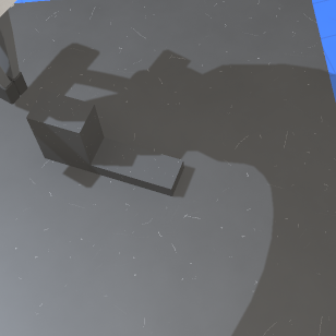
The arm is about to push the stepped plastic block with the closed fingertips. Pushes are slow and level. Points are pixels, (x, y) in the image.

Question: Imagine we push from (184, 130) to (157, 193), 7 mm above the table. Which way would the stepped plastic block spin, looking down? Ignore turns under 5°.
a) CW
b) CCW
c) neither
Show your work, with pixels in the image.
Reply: In the image, it goes mostly down.
The center of mass is at (86, 141). Projected to the push's height, it's at (89, 152).
The push's line passes right of the center of mass.
Pushing down, right of the center of mass, turns it clockwise.
Answer: a
